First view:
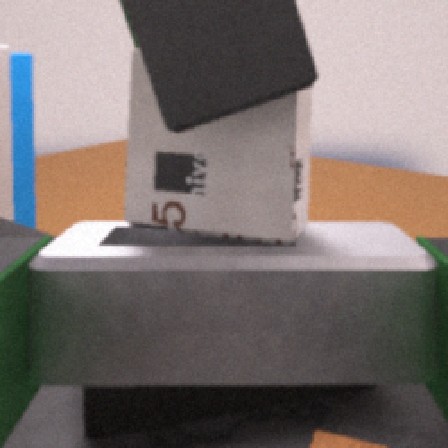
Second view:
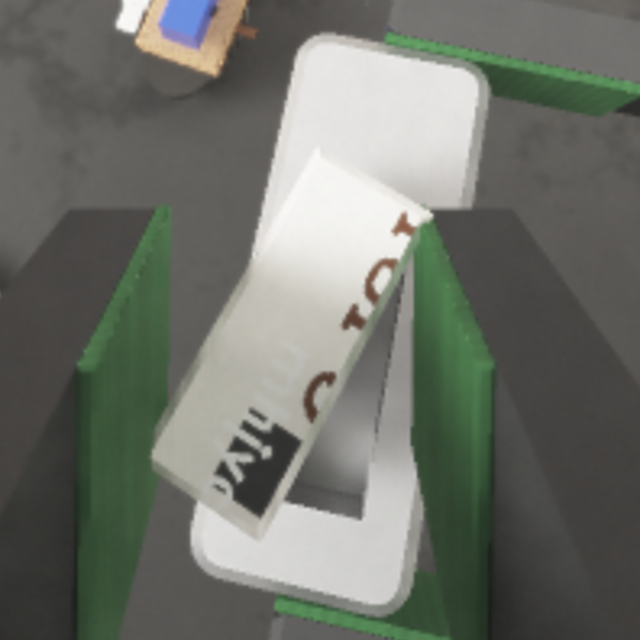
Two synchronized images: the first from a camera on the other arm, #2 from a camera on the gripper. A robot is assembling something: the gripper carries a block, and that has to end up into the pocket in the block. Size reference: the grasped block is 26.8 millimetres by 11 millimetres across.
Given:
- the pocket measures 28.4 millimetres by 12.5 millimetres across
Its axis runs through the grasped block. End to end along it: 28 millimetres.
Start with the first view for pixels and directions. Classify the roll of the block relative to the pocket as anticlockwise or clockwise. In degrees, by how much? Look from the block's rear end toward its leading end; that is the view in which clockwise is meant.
18° clockwise

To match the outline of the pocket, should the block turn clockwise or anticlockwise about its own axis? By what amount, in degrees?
18° anticlockwise

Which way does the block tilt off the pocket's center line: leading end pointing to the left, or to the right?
Left

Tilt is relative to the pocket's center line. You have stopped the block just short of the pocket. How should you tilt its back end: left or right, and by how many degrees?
Left, 2°

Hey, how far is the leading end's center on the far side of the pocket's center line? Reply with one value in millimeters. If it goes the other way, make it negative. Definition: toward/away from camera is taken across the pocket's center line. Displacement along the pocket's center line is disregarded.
+2.5

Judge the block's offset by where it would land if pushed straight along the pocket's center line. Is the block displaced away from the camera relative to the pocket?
Yes

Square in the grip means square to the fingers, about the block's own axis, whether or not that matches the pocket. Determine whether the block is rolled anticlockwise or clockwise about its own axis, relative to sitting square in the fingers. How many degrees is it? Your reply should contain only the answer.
30° clockwise
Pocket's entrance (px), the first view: x=199, y=235
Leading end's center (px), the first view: x=217, y=227
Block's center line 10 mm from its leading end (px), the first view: x=219, y=163
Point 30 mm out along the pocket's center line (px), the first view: x=201, y=39
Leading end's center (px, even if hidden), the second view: x=309, y=321
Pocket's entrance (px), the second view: x=329, y=353
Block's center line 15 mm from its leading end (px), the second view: x=300, y=326
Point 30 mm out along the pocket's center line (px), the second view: x=311, y=389
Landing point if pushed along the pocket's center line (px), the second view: x=309, y=321
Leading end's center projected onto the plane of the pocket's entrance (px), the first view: x=217, y=231
